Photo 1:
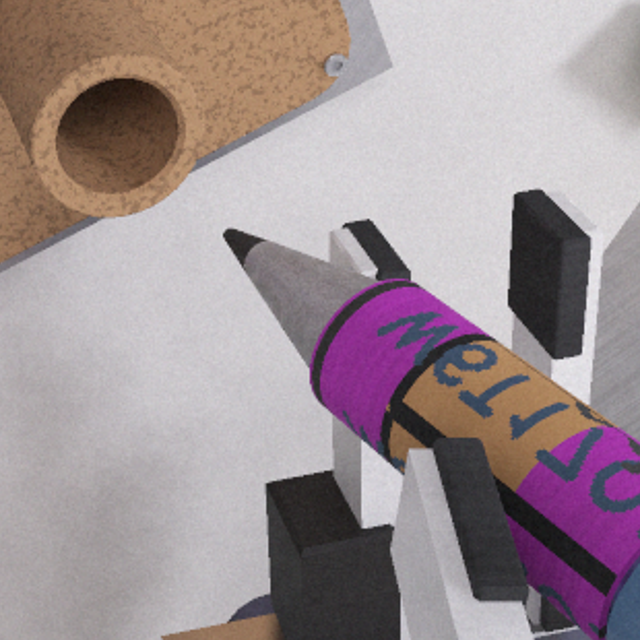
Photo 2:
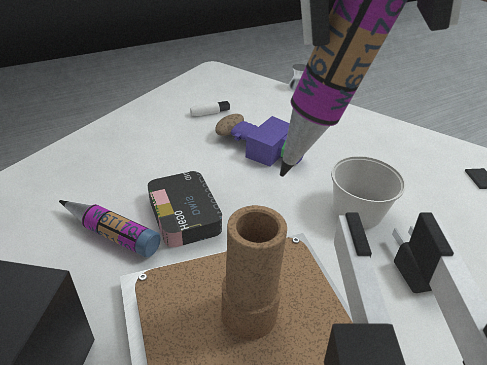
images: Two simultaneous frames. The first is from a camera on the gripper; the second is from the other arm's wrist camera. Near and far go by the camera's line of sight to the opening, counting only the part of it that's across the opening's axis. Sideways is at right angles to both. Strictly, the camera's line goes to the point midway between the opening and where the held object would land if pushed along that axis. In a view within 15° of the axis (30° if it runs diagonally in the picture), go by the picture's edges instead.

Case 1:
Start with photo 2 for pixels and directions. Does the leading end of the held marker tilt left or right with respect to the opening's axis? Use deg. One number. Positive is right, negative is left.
-15
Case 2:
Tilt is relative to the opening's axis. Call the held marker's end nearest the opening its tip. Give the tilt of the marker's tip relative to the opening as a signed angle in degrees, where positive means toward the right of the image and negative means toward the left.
-15°
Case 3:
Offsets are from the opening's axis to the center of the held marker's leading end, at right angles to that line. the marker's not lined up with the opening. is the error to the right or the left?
to the right
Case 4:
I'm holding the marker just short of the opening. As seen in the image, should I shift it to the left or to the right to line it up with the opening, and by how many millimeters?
To the left, 7.6 mm
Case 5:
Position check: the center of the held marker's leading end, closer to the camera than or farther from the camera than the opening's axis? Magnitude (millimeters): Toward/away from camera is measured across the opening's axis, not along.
closer, 0.4 mm
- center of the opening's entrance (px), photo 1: [118, 139]
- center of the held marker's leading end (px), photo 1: [228, 233]
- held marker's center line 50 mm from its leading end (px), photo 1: [482, 433]
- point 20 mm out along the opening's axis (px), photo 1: [154, 202]
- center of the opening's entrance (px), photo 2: [257, 225]
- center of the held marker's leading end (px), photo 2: [281, 175]
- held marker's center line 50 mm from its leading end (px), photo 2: [340, 59]
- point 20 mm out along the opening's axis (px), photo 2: [260, 191]
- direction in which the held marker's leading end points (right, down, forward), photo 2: [-0.31, 0.71, 0.63]
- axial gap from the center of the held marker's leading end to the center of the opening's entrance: 29.8 mm
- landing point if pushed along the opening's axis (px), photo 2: [274, 228]
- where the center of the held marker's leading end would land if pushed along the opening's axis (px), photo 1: [168, 138]
